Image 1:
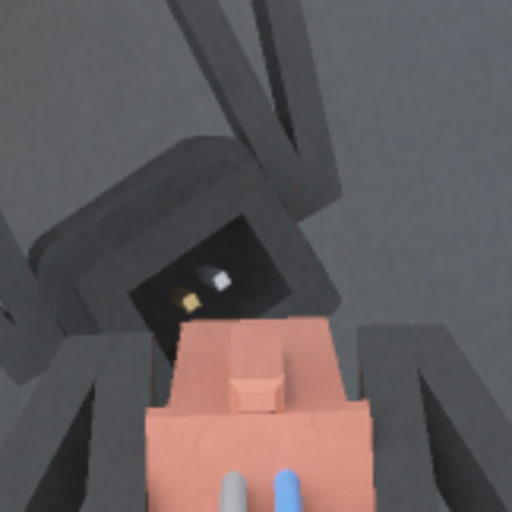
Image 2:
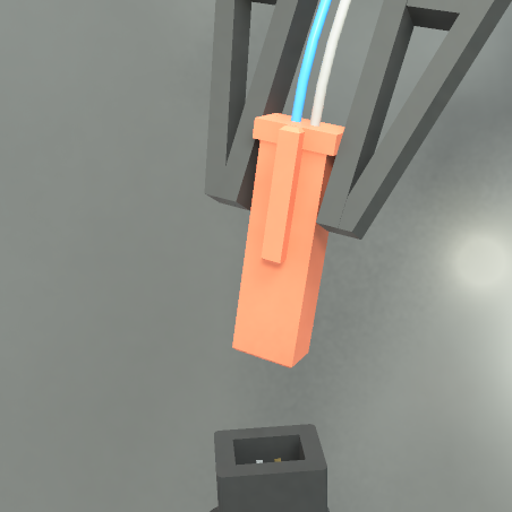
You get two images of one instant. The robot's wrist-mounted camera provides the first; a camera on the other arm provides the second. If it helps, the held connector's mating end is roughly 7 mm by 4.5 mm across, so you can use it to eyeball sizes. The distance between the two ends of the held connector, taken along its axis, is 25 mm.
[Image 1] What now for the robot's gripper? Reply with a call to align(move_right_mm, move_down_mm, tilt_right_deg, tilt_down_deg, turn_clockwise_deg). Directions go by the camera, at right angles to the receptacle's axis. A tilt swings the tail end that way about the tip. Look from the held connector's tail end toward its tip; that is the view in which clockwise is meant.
align(-0.9, -2.8, 8, -5, -31)
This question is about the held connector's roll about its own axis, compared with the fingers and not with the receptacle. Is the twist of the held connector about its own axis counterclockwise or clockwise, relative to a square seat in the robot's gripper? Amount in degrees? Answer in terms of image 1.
0°
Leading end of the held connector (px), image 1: (256, 366)
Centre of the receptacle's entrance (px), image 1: (210, 293)
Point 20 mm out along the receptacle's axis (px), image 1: (268, 320)
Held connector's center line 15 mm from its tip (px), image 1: (258, 430)
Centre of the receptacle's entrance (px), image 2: (268, 449)
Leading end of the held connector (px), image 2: (270, 352)
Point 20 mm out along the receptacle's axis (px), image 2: (262, 277)
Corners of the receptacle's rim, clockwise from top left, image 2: (232, 439), (299, 434), (305, 459), (235, 464)
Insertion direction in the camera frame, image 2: [0.04, 0.94, 0.34]
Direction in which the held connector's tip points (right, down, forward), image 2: [-0.12, 0.93, 0.34]
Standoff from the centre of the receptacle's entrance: 10.3 mm
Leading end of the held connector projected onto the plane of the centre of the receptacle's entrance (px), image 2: (272, 434)
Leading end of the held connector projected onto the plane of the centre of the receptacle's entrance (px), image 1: (227, 348)
